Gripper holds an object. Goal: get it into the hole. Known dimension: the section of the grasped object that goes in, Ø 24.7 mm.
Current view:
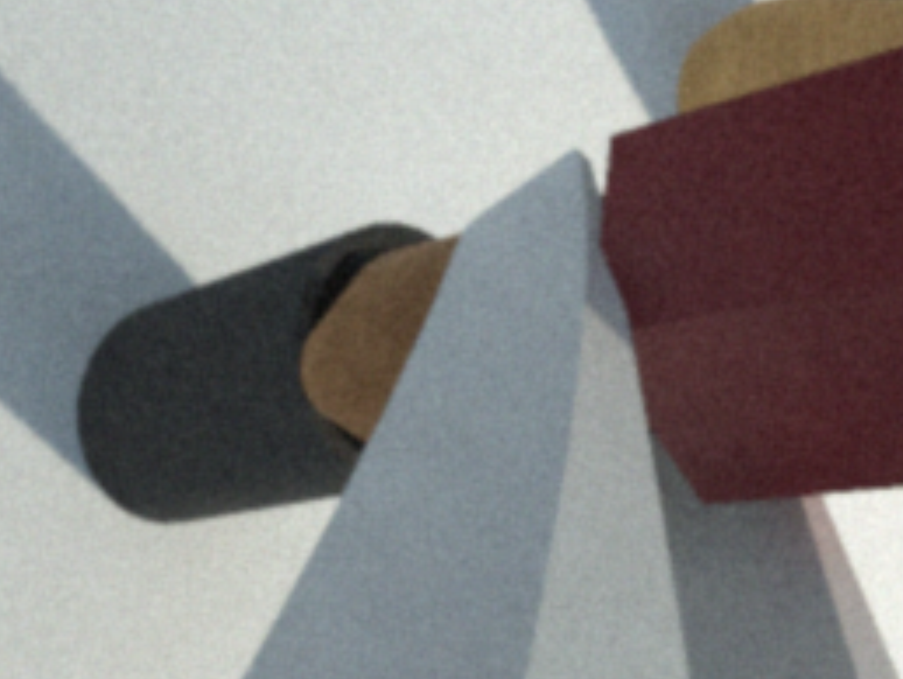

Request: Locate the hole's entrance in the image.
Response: (401, 348)

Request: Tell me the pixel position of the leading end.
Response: (339, 368)

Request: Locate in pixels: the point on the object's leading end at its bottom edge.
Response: (347, 417)

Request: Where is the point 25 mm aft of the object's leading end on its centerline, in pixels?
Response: (475, 341)

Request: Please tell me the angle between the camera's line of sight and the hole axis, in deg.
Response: 39.4

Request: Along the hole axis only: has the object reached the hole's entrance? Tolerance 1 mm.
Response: Yes

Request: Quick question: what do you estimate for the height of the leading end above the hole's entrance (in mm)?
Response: 0

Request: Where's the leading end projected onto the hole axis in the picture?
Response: (403, 347)

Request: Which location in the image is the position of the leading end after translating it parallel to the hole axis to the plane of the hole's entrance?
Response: (337, 369)

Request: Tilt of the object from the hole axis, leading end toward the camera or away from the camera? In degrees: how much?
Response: 1.8° toward

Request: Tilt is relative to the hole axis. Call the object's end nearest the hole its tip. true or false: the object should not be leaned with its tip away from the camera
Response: false

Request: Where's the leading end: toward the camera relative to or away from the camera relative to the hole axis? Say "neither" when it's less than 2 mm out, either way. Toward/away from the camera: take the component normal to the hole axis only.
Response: Toward

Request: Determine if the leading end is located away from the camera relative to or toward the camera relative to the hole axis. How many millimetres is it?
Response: 11 mm toward

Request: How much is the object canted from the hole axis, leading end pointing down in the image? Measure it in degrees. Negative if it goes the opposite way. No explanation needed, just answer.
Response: -2.1

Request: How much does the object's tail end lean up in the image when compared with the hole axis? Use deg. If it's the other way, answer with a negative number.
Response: -2.1

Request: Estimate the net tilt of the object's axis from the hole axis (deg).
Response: 2.8
